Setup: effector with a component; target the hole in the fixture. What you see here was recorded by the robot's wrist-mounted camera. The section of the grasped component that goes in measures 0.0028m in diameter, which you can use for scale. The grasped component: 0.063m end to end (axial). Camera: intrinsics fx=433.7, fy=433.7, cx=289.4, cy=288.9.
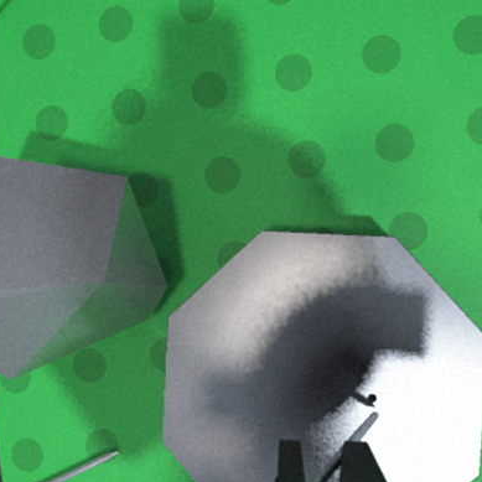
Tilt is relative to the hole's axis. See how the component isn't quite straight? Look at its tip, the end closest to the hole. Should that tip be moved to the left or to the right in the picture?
Left

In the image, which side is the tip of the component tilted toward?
Right

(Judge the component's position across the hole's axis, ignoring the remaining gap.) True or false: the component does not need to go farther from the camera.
True

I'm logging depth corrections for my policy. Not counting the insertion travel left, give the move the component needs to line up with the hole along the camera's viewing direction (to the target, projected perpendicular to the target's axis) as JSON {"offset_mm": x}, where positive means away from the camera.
{"offset_mm": -4.2}

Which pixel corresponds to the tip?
(378, 411)

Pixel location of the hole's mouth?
(372, 398)

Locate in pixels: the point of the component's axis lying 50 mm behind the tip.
(319, 481)

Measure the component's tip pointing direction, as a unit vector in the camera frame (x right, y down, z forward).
[0.45, -0.06, 0.89]

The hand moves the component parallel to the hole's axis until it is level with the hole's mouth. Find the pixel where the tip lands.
(377, 409)
